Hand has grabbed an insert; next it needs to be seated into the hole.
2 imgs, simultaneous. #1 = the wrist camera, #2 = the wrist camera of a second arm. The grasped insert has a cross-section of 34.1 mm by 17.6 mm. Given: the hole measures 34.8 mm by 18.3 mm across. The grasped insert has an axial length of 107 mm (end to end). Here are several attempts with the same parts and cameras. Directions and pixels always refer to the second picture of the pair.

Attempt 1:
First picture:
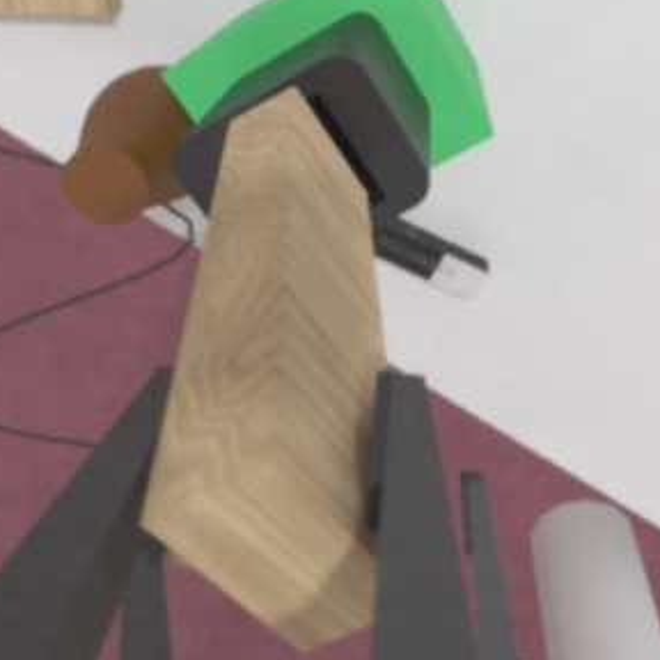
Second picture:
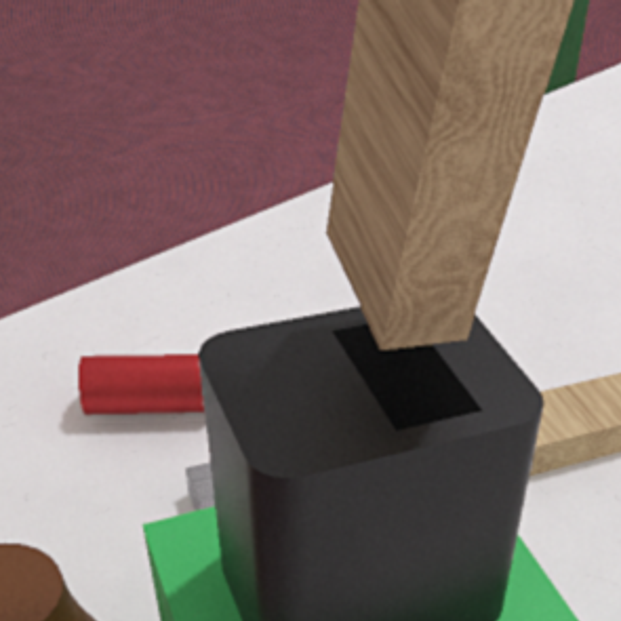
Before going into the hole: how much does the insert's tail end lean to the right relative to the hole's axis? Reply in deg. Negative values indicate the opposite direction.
7
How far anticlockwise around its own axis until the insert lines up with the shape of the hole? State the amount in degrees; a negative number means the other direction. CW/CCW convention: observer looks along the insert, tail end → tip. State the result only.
2
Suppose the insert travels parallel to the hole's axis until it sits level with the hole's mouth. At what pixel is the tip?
(390, 347)

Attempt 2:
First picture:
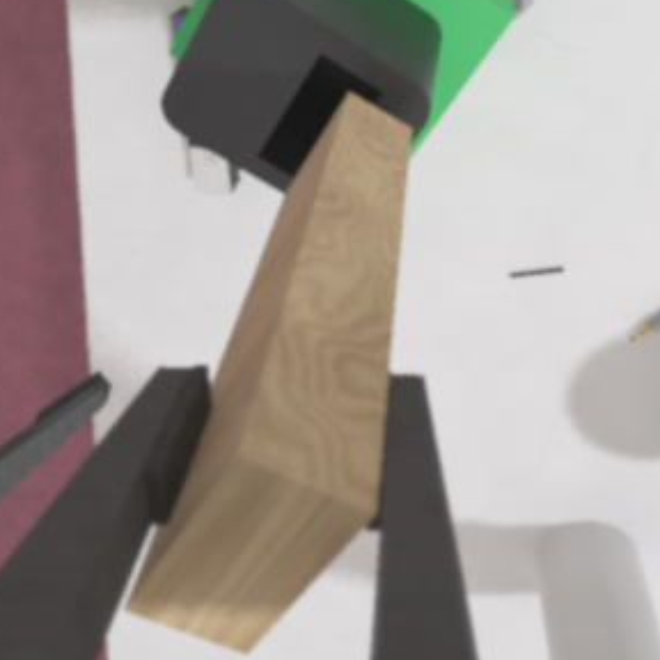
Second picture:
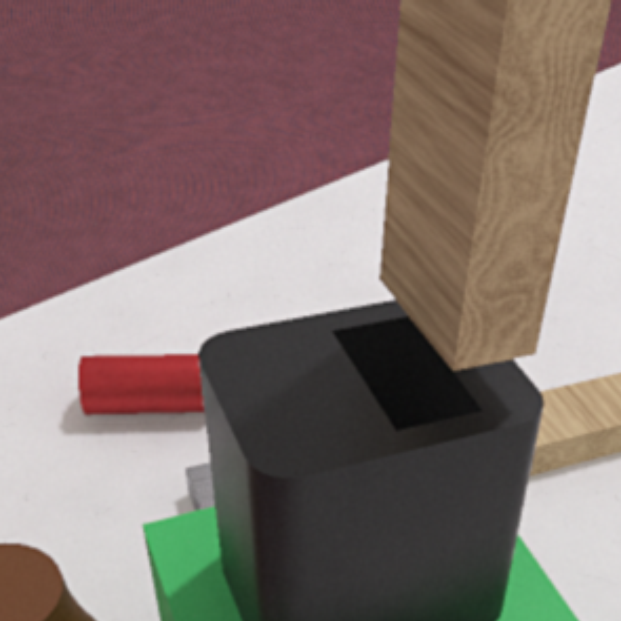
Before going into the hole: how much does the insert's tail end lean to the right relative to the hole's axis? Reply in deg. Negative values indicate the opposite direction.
2
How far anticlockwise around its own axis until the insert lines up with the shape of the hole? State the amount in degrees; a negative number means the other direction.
-1
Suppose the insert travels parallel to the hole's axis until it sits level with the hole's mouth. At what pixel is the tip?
(449, 358)

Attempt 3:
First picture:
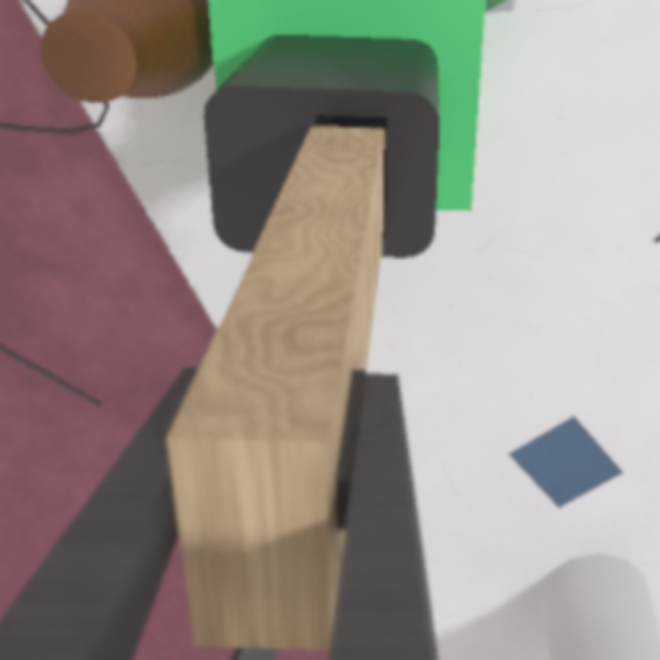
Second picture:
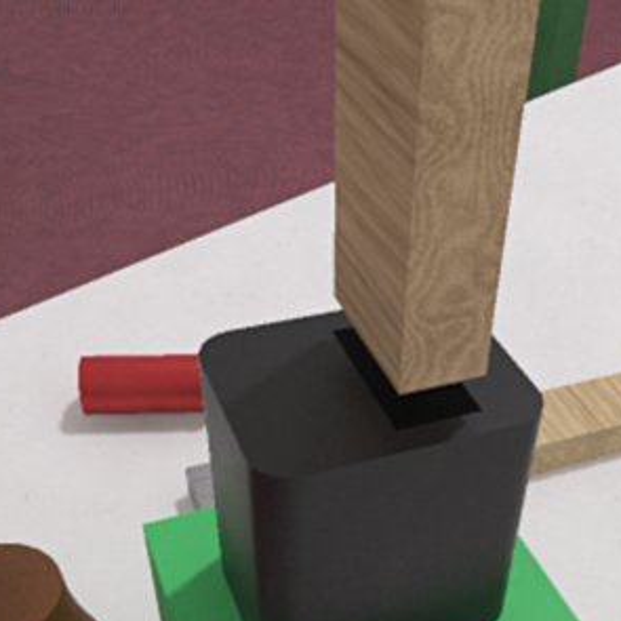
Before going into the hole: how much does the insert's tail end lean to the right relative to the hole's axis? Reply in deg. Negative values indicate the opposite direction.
0
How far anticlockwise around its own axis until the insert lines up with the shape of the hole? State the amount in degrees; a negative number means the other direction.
0
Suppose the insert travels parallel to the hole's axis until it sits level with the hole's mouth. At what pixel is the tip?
(404, 369)
